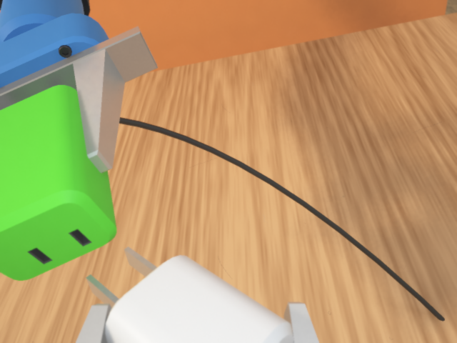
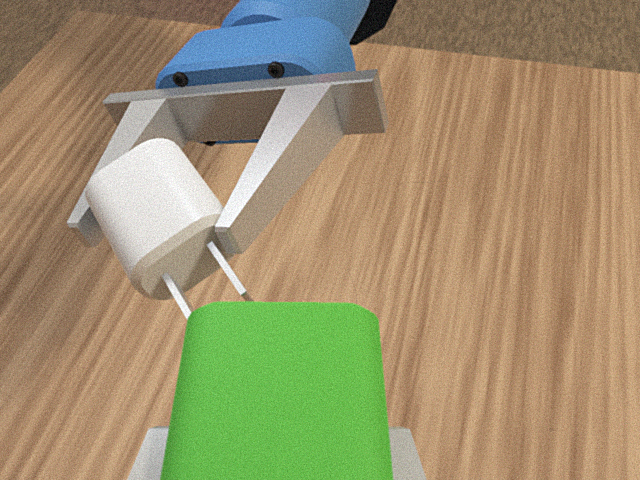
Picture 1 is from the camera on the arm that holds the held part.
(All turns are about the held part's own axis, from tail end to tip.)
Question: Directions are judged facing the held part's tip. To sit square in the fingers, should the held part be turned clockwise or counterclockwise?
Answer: Counterclockwise
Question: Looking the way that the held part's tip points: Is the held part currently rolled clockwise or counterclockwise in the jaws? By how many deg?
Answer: Counterclockwise, 9.2°
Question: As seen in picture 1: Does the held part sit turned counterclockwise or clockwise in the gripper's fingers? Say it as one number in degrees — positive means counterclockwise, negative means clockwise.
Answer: 9.2
